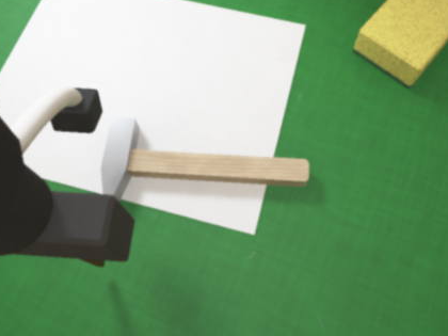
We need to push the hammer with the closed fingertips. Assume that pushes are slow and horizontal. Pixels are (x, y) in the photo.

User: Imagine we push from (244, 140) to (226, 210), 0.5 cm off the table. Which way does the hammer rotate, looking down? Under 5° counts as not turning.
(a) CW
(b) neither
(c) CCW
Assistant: a

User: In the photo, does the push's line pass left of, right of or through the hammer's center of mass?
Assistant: Right of it

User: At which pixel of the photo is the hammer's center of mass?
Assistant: (129, 159)

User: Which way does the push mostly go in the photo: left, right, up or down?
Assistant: down
